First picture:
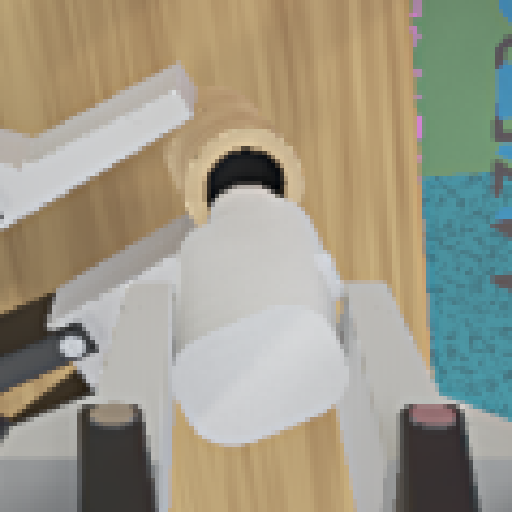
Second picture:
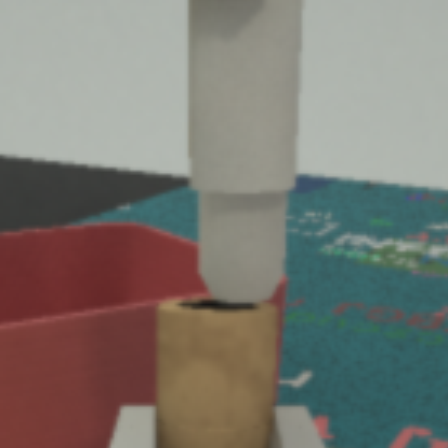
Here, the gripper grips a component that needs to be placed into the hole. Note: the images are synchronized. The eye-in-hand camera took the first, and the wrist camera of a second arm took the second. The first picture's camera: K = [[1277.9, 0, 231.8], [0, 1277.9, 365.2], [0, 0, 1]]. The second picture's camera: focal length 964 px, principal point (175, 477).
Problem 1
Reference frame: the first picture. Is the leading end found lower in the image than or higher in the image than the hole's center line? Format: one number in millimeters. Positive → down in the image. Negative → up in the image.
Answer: 4.5
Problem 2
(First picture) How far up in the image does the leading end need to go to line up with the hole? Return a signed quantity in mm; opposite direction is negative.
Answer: 4.5
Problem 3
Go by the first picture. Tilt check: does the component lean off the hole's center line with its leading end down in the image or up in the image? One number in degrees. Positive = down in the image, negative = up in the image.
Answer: -3
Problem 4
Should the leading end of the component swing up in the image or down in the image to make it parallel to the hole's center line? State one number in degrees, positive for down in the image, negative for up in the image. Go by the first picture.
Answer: 3
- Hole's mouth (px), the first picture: (245, 188)
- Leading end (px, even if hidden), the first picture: (247, 218)
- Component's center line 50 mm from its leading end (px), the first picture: (257, 345)
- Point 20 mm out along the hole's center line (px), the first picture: (268, 223)
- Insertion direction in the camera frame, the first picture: [-0.17, -0.39, 0.90]
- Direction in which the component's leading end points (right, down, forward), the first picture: [-0.02, -0.45, 0.90]
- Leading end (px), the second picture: (241, 295)
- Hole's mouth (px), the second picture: (217, 305)
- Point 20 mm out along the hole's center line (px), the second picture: (221, 184)
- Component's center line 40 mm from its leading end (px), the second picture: (245, 36)
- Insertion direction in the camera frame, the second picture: [-0.02, 0.96, 0.29]
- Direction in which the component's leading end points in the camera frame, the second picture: [0.01, 0.90, 0.44]
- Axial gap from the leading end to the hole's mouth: 2.0 mm
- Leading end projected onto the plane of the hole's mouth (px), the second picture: (241, 307)
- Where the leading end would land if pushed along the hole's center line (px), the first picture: (245, 214)
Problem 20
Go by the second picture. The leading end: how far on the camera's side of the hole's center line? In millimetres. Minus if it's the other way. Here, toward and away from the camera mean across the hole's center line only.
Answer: 2.2
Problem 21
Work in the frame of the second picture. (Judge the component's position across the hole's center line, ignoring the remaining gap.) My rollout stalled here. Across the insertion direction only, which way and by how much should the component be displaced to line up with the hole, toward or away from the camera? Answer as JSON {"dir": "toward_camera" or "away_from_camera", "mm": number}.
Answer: {"dir": "away_from_camera", "mm": 2.2}
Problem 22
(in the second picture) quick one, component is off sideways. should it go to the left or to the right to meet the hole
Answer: to the left
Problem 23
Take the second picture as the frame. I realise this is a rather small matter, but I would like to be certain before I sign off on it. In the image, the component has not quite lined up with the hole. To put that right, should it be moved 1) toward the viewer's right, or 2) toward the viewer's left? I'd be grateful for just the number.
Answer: 2
